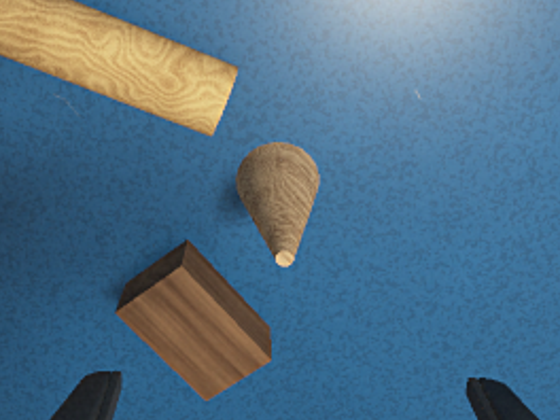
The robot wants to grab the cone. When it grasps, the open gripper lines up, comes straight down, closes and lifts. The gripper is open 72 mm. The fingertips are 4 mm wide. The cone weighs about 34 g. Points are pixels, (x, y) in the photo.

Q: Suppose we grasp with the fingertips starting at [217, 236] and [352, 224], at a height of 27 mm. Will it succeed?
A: No.
